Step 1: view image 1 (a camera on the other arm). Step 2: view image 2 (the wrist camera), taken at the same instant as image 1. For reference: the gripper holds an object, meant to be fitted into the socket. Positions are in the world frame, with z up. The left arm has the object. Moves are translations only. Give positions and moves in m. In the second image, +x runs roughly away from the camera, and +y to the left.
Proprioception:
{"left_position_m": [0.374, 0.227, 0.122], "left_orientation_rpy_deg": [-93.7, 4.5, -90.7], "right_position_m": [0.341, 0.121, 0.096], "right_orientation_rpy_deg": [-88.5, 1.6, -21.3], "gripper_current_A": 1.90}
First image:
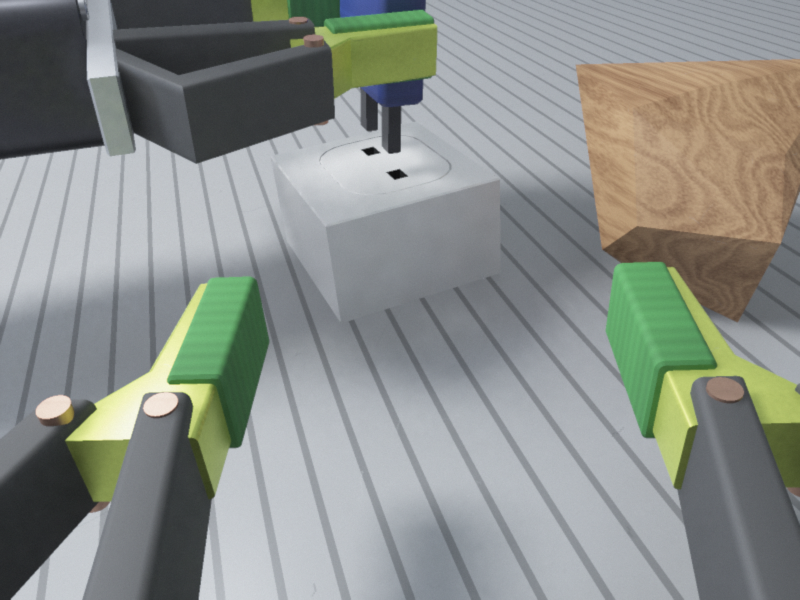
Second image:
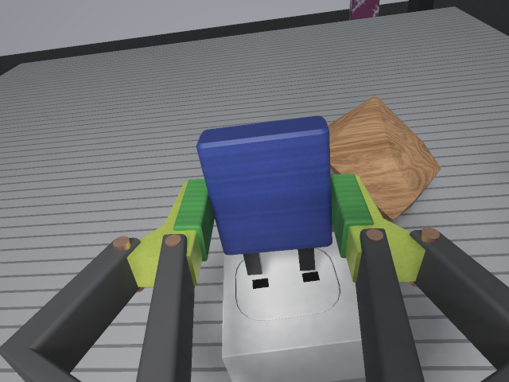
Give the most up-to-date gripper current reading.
1.90 A

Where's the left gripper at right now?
[0.374, 0.227, 0.122]

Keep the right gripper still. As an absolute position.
[0.341, 0.121, 0.096]

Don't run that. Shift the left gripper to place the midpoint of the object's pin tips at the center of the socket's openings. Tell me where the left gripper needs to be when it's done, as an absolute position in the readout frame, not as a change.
[0.374, 0.226, 0.115]
